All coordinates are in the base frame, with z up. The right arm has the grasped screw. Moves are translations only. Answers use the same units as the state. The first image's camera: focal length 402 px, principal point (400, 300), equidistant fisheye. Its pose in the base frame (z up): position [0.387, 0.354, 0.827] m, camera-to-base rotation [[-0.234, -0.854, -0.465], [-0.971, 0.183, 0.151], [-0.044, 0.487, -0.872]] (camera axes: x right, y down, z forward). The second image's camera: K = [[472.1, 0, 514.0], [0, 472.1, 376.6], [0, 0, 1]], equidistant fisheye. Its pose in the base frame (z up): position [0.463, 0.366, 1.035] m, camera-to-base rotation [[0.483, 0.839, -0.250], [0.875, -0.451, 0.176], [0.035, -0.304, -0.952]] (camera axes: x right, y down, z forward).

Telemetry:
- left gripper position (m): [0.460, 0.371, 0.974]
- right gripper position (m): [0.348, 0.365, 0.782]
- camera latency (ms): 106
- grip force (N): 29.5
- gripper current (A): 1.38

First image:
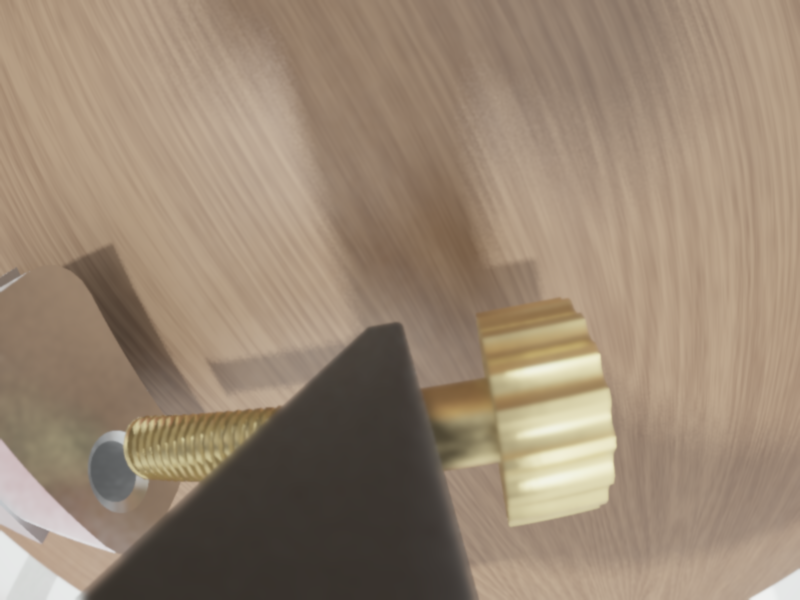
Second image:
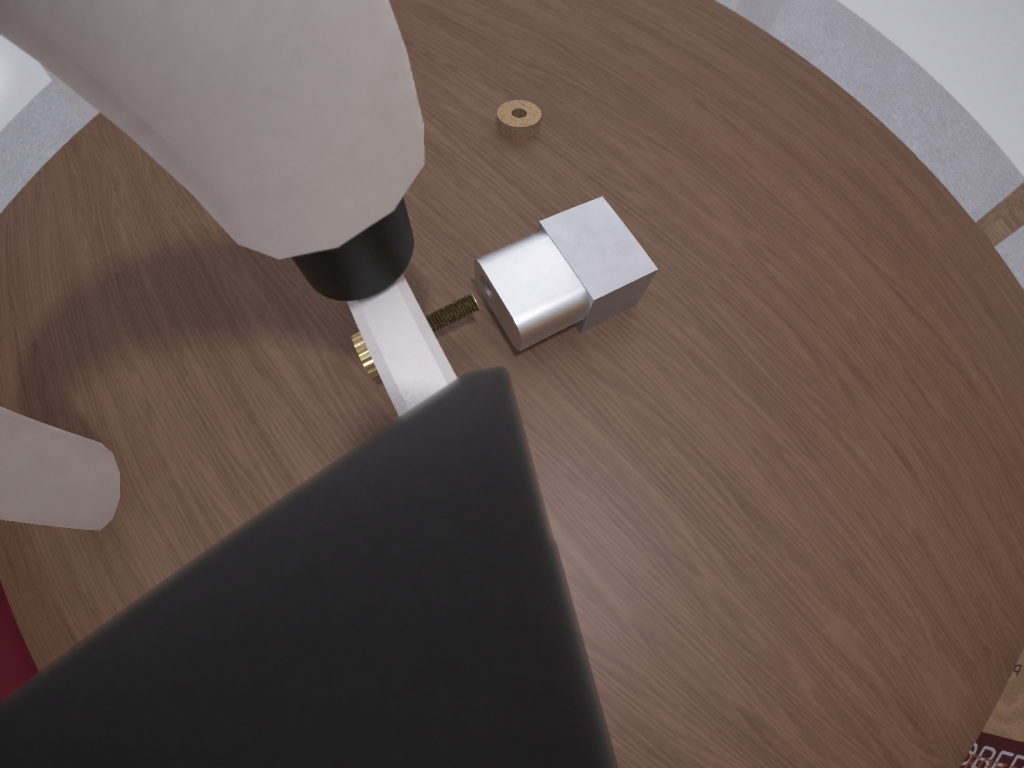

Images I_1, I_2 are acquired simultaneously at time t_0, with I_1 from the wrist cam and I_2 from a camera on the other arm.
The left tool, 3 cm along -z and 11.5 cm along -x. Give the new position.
[0.345, 0.371, 0.944]

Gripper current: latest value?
1.38 A
